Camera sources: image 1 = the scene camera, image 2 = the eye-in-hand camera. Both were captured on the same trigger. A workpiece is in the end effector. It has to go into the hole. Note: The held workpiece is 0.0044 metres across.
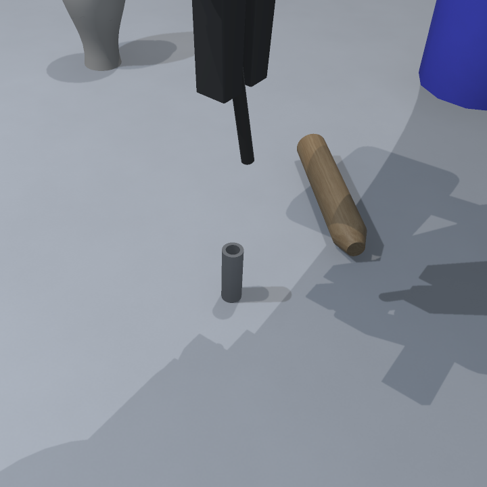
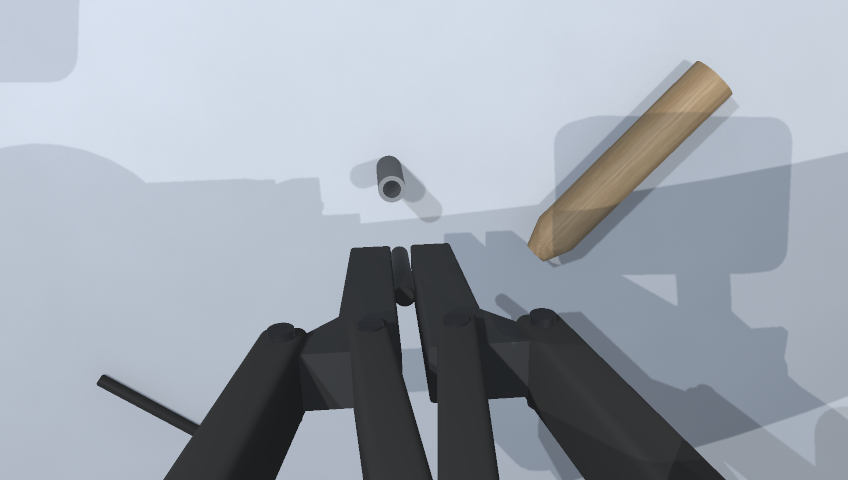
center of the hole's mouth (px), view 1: (232, 249)
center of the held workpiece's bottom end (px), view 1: (248, 162)
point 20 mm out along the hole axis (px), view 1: (234, 209)
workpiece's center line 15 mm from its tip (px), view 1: (242, 121)
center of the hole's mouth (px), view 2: (391, 189)
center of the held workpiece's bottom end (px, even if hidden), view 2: (399, 254)
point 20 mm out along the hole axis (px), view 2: (394, 208)
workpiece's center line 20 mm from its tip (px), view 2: (401, 269)
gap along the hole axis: 43.1 mm
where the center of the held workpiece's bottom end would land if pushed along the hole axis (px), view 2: (392, 205)
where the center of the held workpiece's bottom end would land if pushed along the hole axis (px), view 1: (243, 255)
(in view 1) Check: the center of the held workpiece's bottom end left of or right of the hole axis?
right
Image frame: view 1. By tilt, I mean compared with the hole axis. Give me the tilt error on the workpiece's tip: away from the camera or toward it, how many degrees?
Toward the camera, 5°
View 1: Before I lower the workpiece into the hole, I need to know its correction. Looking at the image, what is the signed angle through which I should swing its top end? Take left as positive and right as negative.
-9°
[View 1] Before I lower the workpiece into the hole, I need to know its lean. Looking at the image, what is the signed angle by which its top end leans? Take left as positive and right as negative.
9°
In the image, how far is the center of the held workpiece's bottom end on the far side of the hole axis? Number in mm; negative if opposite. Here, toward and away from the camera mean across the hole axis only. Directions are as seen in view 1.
-2.9
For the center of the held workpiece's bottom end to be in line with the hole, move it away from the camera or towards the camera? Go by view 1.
away
